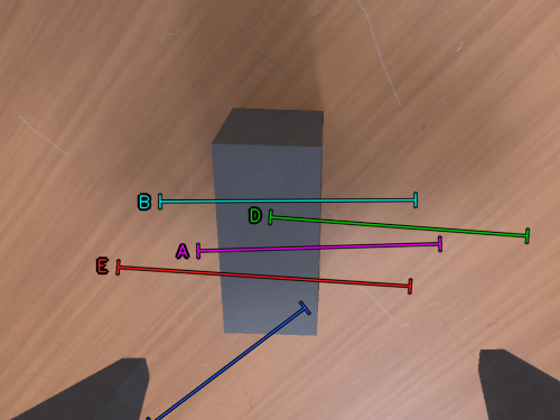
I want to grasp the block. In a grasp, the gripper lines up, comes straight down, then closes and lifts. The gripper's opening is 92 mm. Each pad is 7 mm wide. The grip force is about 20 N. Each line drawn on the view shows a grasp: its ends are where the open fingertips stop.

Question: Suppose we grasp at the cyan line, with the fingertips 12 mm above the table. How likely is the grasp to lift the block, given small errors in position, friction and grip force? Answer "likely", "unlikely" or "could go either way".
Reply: likely
